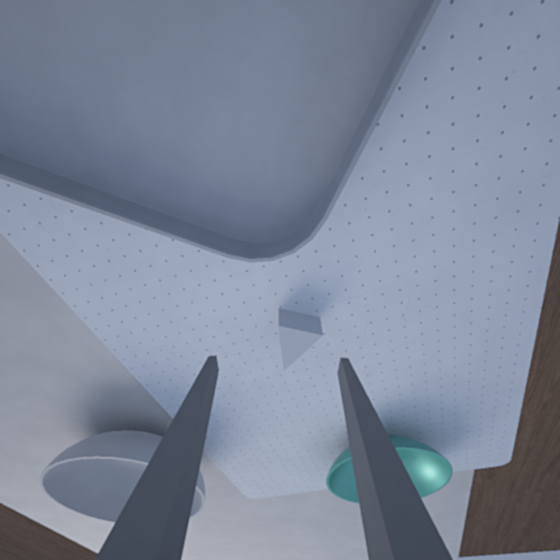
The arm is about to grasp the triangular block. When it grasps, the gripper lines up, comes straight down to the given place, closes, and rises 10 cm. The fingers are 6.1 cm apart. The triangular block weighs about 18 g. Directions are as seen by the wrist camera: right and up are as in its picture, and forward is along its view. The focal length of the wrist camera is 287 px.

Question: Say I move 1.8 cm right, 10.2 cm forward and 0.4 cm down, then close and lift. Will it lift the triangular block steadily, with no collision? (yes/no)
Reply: yes
